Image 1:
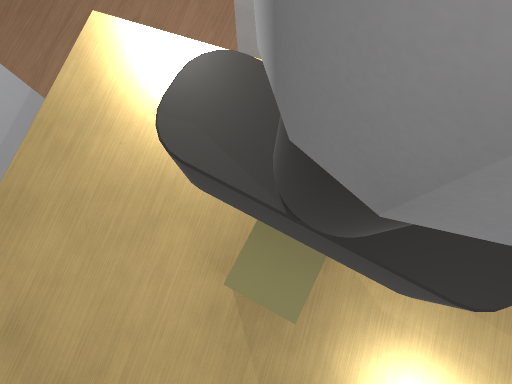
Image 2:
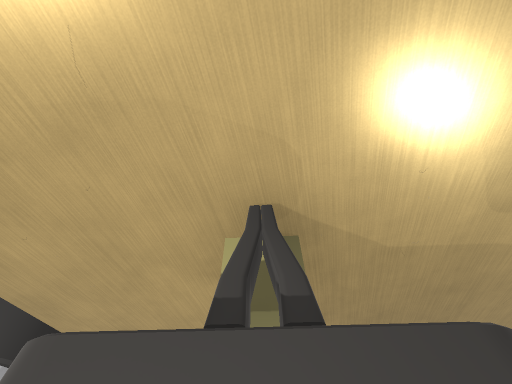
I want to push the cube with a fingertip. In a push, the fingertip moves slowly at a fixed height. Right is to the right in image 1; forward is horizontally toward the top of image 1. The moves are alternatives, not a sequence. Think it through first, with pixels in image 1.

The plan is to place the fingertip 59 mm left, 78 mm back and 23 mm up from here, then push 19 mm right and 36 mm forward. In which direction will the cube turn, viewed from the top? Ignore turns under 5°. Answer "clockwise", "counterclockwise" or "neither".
Center of mass: (274, 266)
Path: (211, 335) to (243, 274)
Looking along the push, its line passes 16 mm left of the center of mass.
Pushing on the left turns it clockwise.
Answer: clockwise

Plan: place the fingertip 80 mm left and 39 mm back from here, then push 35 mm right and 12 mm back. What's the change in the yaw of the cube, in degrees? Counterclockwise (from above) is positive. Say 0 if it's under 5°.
Center of mass: (274, 266)
Path: (188, 268) to (237, 285)
Looking along the push, its line passes 20 mm right of the center of mass.
Pushing on the right turns it counterclockwise.
Answer: 25
